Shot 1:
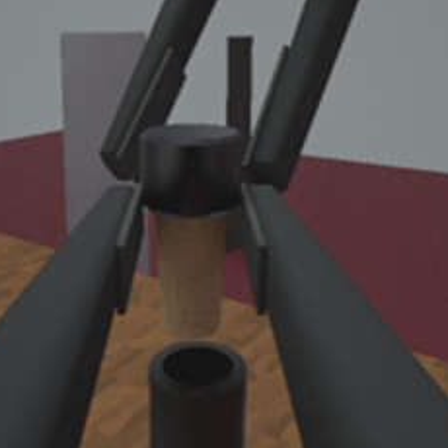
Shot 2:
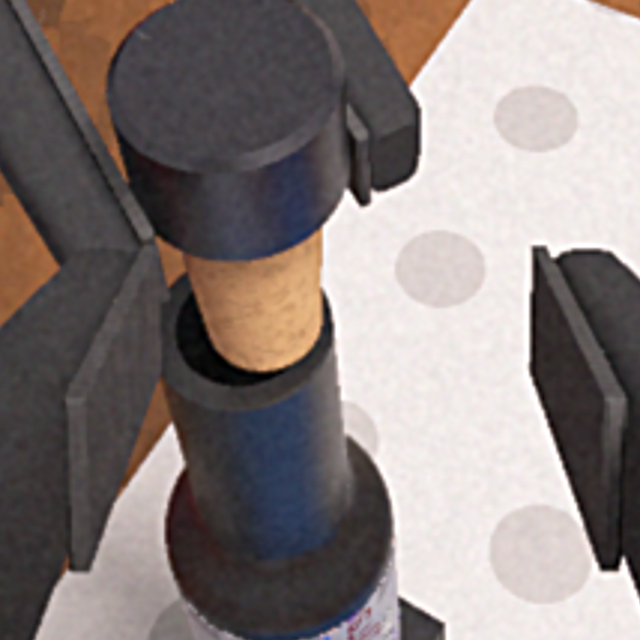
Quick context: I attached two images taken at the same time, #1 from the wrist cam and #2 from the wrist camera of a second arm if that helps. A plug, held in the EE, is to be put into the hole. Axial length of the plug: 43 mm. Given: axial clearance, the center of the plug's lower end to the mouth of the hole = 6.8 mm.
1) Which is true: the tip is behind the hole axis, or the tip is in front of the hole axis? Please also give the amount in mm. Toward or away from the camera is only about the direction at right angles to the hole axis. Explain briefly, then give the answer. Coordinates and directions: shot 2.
Shot 2: tip at [264, 319], hole at [241, 326]
Shot 1: tip at [191, 325], hole at [197, 364]
Let g be the gap along the axis, d the offset away from shot 2's camera, and s the offset to the right in shot 2
s ≈ 2.7 mm
In shot 2 it looks 0.2 mm out along the axis: 0.51 g + 0.86 d - 0.01 s = 0.2
In shot 1 it looks 8.1 mm out along the axis: 0.86 g - 0.49 d + 0.15 s = 8.1
Solving: g = 6.8 mm, d = -3.8 mm
=> In front, 3.8 mm
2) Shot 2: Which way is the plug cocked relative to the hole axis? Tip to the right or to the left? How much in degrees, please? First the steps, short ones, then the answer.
Tip at [264, 319]
30 mm back along its center line: [238, 159]
If it were straight, that would be at [238, 159]
The difference has a component of 0.0 px to the left
At about 10.55 px/mm, that's 0.0 / 10.55 = 0.0 mm
Its rear end leans asin(0.0 / 30) = 0° that way
=> 0 degrees
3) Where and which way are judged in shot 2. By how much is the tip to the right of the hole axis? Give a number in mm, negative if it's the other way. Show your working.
Tip at [264, 319], hole at [241, 326]
Gap along the axis ≈ 6.8 mm
Pushed straight in, it lands at [269, 350]
Its miss has a component of 23.5 px to the right
Scale that way ≈ 8.74 px/mm
Offset = 23.5 / 8.74 = 2.7 mm
=> 2.7
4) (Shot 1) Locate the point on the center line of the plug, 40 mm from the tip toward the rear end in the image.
[191, 147]
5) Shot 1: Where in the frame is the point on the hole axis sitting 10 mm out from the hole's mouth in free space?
[197, 321]
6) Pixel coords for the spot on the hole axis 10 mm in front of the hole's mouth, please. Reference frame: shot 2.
[233, 280]
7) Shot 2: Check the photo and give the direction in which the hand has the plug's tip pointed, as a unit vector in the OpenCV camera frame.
[0.04, 0.61, 0.79]
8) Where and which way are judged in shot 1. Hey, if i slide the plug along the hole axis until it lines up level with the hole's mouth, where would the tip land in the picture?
[191, 354]
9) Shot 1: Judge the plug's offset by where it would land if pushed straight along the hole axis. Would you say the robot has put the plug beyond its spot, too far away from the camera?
Yes
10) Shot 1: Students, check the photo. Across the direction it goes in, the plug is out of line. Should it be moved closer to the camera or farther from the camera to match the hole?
Closer
